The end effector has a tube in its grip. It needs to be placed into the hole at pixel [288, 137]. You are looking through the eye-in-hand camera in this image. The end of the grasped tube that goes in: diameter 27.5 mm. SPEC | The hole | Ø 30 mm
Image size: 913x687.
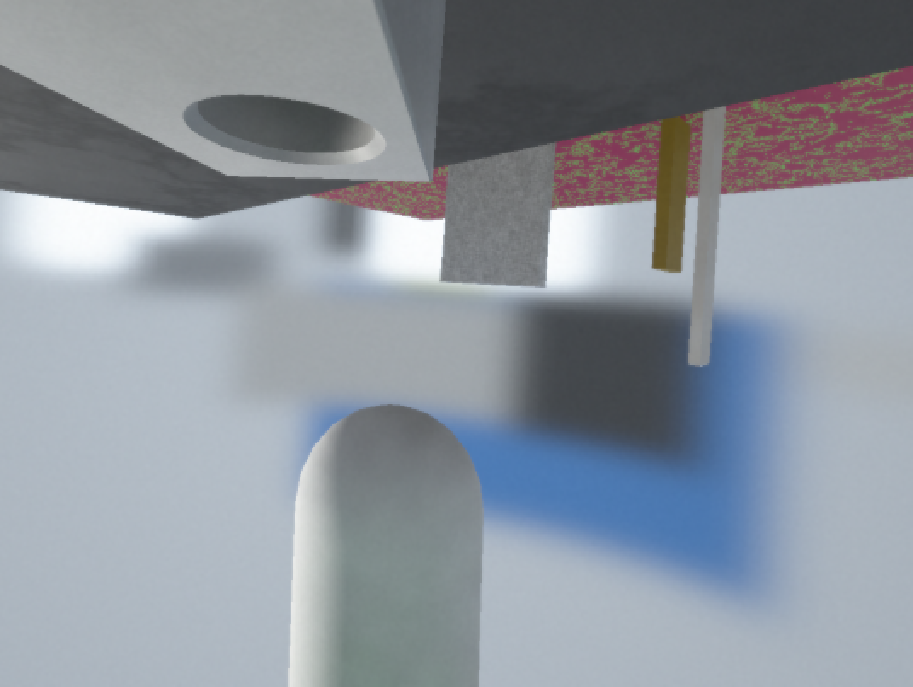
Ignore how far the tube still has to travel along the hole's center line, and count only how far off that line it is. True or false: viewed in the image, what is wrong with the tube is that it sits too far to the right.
True
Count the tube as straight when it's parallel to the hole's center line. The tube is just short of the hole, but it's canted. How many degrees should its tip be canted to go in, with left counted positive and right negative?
-2°
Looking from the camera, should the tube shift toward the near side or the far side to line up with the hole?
Far side
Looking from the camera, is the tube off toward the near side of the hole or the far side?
Near side
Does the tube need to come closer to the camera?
No.
